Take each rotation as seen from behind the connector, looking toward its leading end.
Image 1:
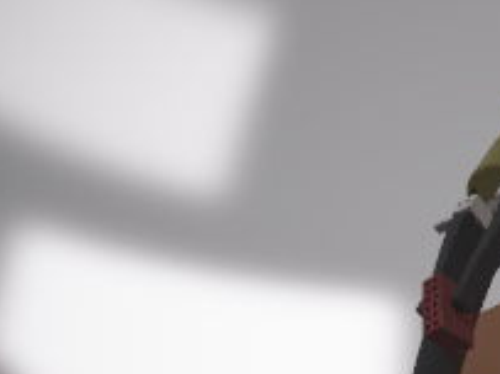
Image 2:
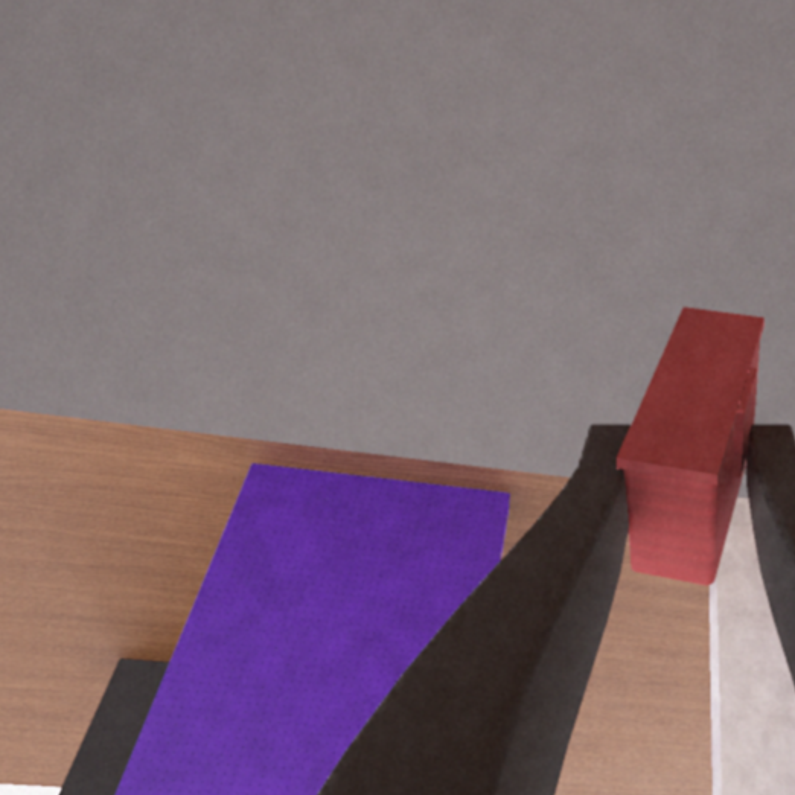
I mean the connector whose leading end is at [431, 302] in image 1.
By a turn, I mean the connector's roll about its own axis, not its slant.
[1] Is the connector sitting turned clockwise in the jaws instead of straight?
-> yes
